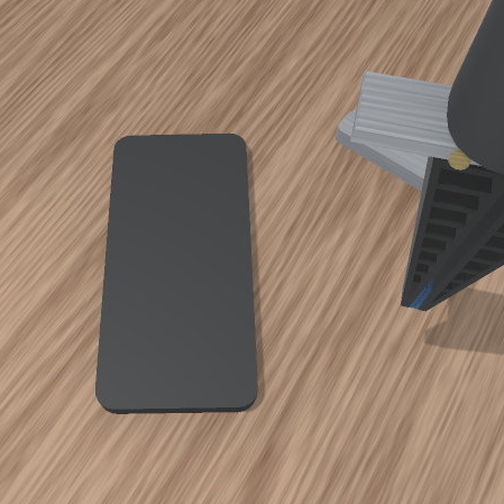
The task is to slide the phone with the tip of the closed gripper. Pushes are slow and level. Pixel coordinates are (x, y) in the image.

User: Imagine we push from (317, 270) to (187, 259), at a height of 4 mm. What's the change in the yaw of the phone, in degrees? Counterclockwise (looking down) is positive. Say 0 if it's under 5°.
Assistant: 0
